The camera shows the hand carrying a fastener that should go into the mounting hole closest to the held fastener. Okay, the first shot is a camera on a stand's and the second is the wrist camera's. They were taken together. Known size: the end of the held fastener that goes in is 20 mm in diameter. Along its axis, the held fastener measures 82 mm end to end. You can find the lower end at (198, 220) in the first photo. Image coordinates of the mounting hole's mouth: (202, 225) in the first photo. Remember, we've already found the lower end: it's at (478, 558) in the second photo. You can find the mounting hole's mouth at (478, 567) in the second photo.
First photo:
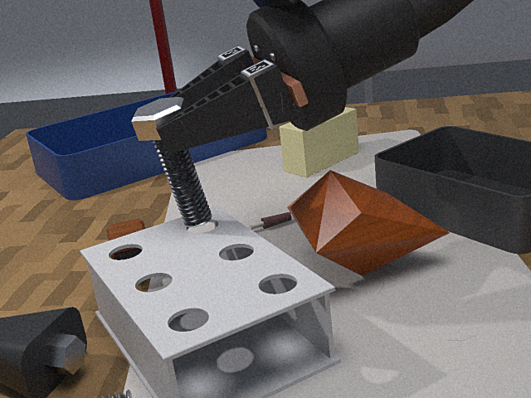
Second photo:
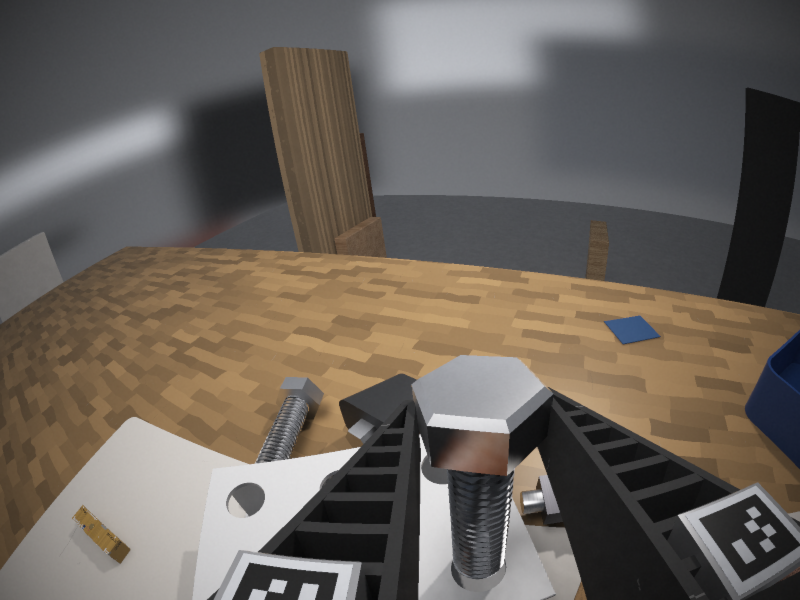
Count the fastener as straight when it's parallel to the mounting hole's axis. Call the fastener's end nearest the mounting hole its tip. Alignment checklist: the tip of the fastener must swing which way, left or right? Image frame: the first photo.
left
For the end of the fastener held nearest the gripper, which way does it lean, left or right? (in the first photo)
left
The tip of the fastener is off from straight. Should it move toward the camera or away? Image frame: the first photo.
toward
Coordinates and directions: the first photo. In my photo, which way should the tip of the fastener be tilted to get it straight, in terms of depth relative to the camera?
Toward the camera
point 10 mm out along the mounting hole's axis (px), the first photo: (200, 212)
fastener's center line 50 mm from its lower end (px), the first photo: (173, 153)
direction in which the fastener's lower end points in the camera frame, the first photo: [0.27, 0.86, 0.44]
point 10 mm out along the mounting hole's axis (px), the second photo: (480, 558)
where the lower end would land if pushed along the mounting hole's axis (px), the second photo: (478, 562)
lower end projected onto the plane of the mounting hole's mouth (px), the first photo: (199, 226)
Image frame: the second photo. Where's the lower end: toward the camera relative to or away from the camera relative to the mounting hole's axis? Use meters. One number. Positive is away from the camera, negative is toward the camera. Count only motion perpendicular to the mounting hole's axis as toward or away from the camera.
+0.0019
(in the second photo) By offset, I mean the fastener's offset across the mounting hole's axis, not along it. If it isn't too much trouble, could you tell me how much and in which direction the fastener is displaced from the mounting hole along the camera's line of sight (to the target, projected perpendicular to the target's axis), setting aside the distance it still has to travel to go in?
1.9 mm away from the camera
